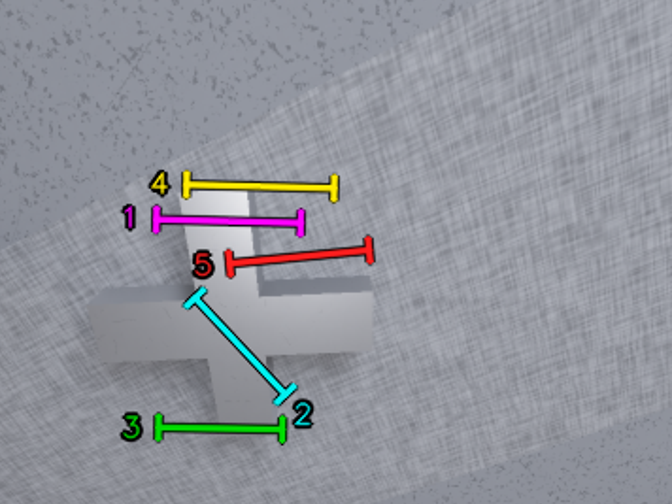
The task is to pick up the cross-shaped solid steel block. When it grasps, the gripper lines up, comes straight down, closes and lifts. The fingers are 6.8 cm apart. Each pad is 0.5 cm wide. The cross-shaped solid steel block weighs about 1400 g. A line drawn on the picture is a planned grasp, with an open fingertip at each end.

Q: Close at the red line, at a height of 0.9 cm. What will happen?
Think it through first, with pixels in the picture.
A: Open fingertips: (229, 263) and (369, 250)
Way in: a finger hits the cross-shaped solid steel block at (223, 278).
Answer: A finger hits the cross-shaped solid steel block on the way in.
